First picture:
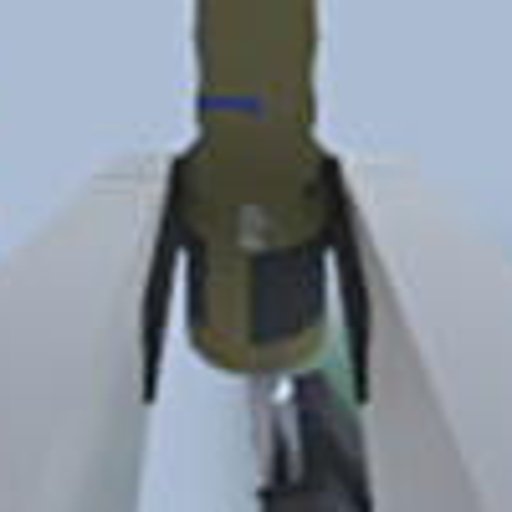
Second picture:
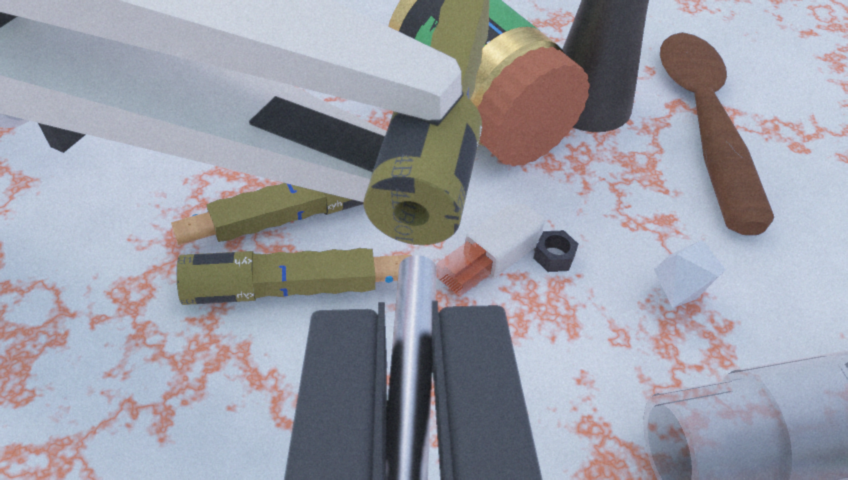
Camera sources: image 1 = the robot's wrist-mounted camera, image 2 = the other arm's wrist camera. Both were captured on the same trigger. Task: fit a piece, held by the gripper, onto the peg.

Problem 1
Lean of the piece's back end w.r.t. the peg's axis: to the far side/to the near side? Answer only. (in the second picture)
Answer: Near side
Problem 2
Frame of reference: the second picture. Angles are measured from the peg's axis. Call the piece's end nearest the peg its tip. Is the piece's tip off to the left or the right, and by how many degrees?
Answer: The left, 9°
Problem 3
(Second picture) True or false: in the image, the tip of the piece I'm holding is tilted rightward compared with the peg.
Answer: False
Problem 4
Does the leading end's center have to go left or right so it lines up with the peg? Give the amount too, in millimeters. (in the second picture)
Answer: 1.6 mm right
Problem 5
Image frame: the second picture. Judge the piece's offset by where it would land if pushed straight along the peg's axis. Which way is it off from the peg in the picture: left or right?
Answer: Left
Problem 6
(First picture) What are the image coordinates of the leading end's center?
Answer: (256, 329)
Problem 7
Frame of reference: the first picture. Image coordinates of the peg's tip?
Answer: (266, 381)
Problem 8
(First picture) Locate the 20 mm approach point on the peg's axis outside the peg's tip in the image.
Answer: (248, 265)
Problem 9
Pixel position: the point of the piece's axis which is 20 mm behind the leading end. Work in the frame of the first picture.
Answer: (256, 181)
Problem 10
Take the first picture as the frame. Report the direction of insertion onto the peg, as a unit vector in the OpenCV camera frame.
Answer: [0.10, 0.80, 0.60]
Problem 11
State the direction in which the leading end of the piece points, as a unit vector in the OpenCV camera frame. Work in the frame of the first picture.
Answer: [0.00, 0.89, 0.46]
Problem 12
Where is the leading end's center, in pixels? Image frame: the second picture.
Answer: (411, 213)
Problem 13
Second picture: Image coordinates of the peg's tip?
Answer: (418, 264)
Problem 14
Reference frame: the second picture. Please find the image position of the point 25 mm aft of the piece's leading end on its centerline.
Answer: (440, 111)
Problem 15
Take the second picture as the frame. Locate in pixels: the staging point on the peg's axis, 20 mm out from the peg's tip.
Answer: (423, 178)
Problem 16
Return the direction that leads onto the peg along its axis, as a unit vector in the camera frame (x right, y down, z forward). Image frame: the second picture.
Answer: [-0.04, 0.68, -0.73]
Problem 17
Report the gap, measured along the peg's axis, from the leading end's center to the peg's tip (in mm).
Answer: 11.4
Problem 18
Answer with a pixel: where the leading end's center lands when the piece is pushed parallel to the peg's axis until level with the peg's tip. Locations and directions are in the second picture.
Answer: (407, 264)
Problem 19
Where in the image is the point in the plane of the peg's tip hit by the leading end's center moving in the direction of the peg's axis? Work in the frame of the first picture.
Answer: (266, 392)
